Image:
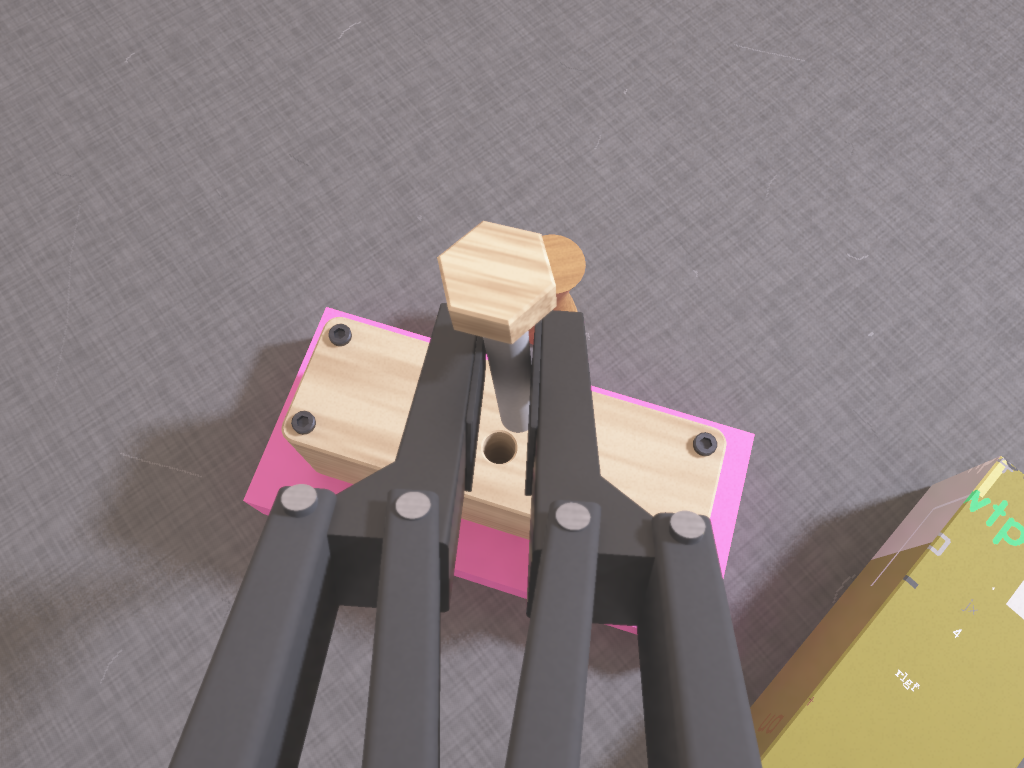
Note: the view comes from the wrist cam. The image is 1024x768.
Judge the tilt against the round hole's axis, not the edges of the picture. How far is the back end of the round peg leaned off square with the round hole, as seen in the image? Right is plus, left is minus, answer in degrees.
-4°

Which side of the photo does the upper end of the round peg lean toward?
The left.

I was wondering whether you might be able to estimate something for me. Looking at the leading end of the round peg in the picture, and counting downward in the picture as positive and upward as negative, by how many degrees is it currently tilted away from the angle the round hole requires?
+4°

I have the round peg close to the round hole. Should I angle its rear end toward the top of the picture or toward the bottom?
Bottom

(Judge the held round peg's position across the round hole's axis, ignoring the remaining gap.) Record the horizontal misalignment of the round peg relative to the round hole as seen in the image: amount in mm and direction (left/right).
4.3 mm right
